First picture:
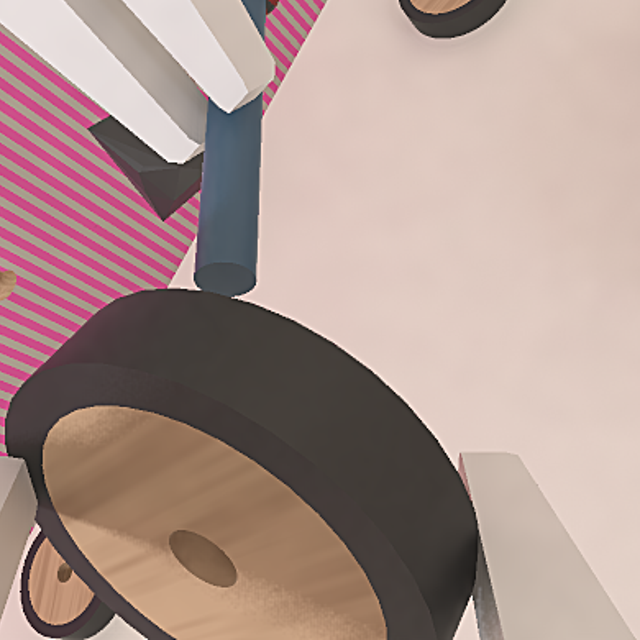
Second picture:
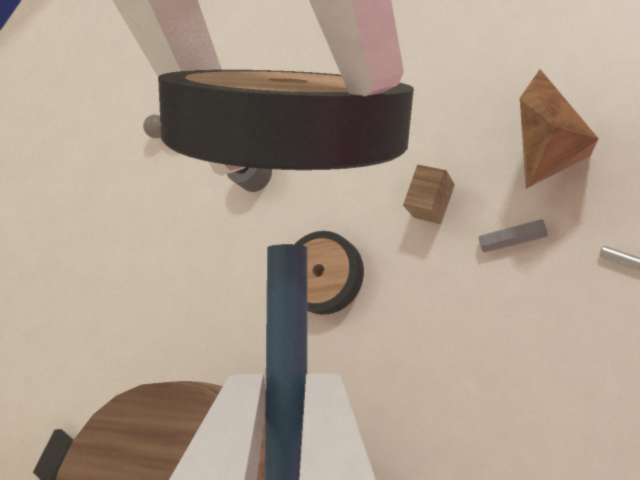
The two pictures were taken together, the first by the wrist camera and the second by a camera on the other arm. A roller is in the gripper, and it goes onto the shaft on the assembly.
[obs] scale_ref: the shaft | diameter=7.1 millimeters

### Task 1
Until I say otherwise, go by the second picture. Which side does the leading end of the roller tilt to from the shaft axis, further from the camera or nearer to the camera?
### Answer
further

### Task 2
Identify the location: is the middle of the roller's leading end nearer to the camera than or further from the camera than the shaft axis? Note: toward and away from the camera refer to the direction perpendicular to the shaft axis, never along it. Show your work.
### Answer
The second picture: leading end at (286, 142), shaft at (287, 247)
The first picture: leading end at (263, 470), shaft at (225, 280)
Let g be the gap along the axis, d the offset away from the second picture's camera, and s the offset to the right in the second picture
s ≈ -0.3 mm
In the second picture it looks 20.2 mm out along the axis: 0.98 g - 0.18 d = 20.2
In the first picture it looks 5.0 mm across the axis (right is positive): 0.91 d - 0.42 s = 5.0
Solving: g = 21.6 mm, d = 5.4 mm
Final answer: further

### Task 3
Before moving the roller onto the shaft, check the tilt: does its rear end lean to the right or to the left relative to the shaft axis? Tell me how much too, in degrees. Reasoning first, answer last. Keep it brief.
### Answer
Leading end at (286, 142)
10 mm back along its center line: (287, 88)
If it were straight, that would be at (286, 93)
The difference has a component of 1.2 px to the right
At about 5.28 px/mm, that's 1.2 / 5.28 = 0.2 mm
Its rear end leans asin(0.2 / 10) = 1° that way, so its leading end points to the left
Final answer: right, 1 deg
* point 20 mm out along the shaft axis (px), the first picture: (215, 446)
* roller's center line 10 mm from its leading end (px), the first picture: (211, 546)
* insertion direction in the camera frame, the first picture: [0.00, -0.81, 0.59]
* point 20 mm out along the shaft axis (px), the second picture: (287, 139)
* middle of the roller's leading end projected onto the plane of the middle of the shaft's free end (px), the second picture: (285, 252)
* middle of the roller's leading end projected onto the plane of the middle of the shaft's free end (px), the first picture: (268, 292)

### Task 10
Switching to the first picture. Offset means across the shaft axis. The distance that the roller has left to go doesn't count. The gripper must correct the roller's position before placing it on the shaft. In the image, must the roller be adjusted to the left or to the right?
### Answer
To the left
